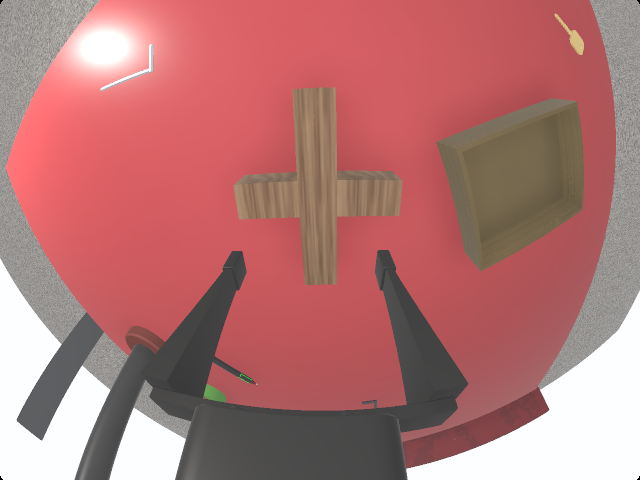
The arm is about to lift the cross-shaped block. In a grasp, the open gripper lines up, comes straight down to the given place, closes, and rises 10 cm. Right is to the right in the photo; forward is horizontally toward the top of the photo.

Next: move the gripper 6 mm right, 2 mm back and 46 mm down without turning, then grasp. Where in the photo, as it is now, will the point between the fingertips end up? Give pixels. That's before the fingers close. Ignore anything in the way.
(319, 232)

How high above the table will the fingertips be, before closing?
23 mm

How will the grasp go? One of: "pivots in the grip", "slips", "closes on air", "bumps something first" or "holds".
holds

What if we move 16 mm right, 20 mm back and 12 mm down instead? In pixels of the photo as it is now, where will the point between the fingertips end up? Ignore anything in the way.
(332, 275)

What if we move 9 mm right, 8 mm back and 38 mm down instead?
(323, 244)
